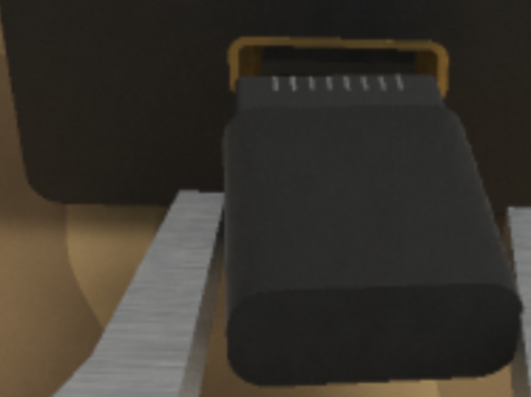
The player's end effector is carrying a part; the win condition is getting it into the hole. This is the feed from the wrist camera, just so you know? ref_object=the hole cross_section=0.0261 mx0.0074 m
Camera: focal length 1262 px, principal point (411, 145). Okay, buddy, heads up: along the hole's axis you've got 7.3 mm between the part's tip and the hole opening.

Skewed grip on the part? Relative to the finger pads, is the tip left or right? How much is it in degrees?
left, 8°
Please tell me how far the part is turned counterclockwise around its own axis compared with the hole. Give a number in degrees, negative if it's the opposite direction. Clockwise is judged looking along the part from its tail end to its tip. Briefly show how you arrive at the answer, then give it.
Across its tip, its midline runs from (233, 100) to (435, 97)
Matched to the hole, that would run from (233, 102) to (435, 94)
So it's rolled about 2° clockwise
Answer: -2
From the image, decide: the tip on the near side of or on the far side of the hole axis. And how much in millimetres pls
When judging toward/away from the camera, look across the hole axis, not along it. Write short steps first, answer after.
Tip at (335, 98), hole at (338, 72)
Gap along the axis ≈ 7.3 mm
Pushed straight in, it lands at (338, 70)
Its miss has a component of 1.6 px to the near side
Scale that way ≈ 6.65 px/mm
Offset = 1.6 / 6.65 = 0.2 mm
Answer: near side, 0.2 mm
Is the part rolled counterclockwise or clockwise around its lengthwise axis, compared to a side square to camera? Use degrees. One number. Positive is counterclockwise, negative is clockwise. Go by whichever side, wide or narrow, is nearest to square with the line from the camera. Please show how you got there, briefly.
Across its tip, its midline runs from (233, 100) to (435, 97)
Square to the camera, that would run from (235, 115) to (435, 81)
So it's rolled about 10° clockwise
Answer: -10
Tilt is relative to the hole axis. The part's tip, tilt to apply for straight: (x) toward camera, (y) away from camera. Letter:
x
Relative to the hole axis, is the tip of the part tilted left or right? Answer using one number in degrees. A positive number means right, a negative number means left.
-7
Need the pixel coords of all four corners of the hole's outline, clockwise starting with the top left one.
(237, 44), (439, 49), (437, 99), (240, 93)
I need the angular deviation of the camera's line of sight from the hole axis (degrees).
30°
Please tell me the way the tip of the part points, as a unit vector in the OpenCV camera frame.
[-0.13, -0.51, 0.85]
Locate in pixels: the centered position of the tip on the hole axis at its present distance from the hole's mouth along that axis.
(335, 100)
